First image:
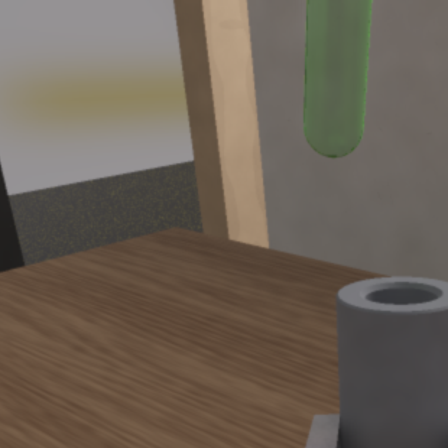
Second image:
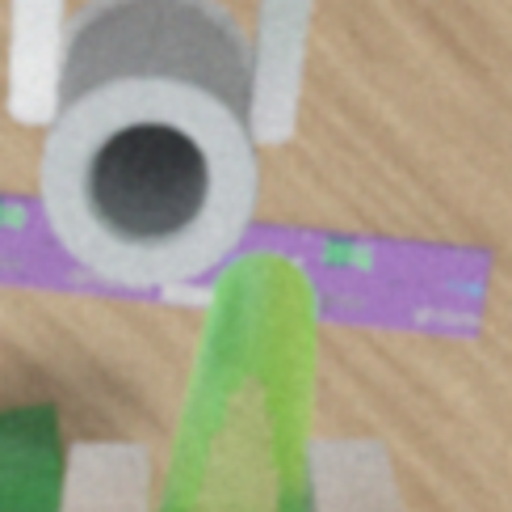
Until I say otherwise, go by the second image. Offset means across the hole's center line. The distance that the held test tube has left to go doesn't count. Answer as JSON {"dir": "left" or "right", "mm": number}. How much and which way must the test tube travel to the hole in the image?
{"dir": "left", "mm": 10}
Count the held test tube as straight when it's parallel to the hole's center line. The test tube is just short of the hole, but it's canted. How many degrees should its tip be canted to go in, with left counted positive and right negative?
+4°
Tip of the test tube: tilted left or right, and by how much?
Right by 4°
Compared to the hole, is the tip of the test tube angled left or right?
Right.
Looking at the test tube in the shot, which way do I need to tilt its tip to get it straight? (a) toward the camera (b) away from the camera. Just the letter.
a
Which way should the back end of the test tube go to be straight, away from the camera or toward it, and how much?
Away from the camera, 8 degrees.
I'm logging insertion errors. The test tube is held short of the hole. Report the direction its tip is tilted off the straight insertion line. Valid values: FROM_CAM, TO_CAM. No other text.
FROM_CAM
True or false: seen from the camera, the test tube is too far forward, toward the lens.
False
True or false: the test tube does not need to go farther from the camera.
True
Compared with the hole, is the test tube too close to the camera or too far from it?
Too far
